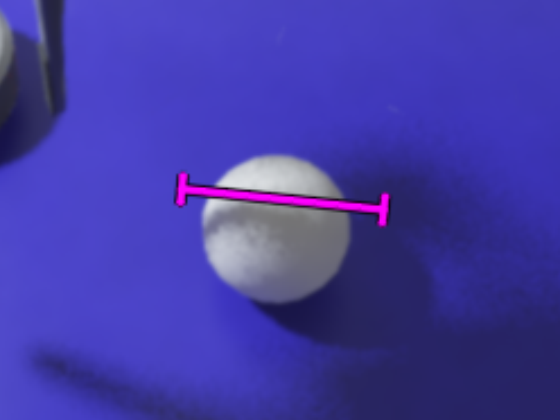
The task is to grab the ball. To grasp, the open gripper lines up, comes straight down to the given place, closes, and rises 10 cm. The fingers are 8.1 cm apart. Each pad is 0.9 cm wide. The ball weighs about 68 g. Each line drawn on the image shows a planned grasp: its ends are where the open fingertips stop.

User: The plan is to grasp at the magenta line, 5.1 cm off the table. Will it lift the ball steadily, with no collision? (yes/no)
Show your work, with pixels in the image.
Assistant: Open fingertips: (181, 189) and (383, 209)
Way in: clear.
The fingers overlap it by 0.9 cm from their tips.
They meet a corner or a slope.
That's too steep for friction to hold.
Answer: no
